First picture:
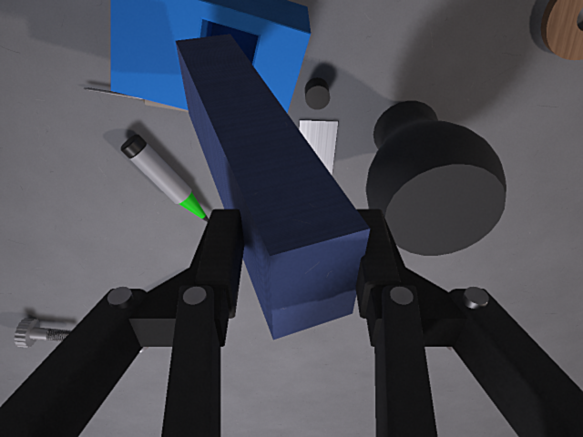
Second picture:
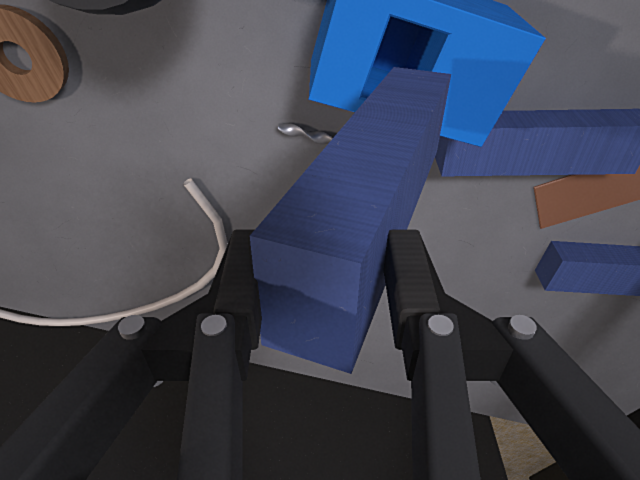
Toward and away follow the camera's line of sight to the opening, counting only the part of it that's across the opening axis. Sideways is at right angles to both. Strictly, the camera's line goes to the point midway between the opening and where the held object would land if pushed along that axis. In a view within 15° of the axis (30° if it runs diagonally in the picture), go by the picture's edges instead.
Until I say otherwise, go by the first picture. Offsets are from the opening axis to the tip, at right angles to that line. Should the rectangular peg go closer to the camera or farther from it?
Farther

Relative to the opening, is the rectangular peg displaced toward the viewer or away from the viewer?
Toward the viewer

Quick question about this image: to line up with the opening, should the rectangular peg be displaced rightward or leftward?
It should be displaced rightward.

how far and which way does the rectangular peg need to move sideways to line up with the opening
5 mm right

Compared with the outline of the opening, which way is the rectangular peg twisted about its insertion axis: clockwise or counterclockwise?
It's twisted counterclockwise.

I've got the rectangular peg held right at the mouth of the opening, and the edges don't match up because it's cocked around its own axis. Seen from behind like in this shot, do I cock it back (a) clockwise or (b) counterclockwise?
a

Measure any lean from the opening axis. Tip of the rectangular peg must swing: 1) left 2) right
2

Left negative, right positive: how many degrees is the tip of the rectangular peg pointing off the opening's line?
-20°
